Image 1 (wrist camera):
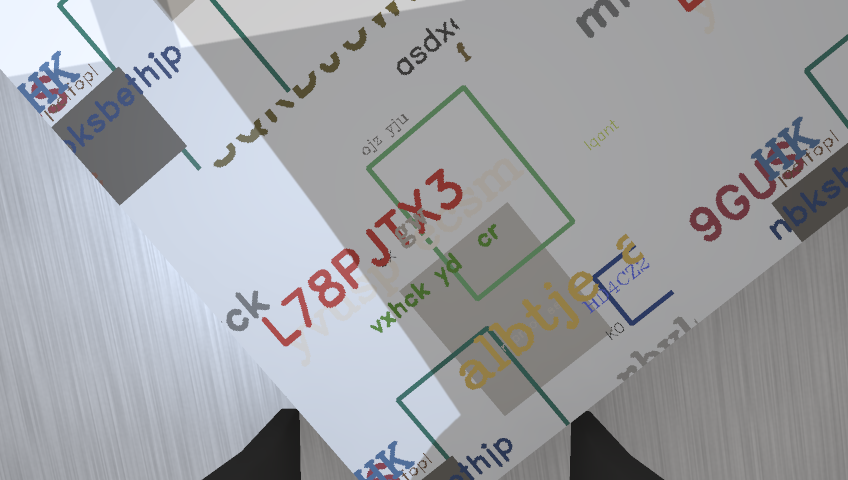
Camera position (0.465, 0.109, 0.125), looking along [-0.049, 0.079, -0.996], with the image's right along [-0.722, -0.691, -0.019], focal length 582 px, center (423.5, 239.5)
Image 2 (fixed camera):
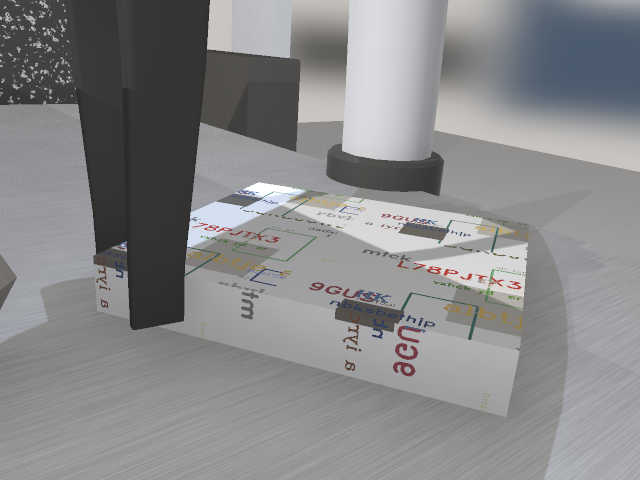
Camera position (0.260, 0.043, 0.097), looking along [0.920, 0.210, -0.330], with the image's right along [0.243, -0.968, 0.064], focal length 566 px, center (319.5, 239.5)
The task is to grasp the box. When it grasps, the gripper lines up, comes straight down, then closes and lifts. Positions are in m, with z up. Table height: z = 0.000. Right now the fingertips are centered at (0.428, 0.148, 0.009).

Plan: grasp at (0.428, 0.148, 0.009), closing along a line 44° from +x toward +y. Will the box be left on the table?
Yes.
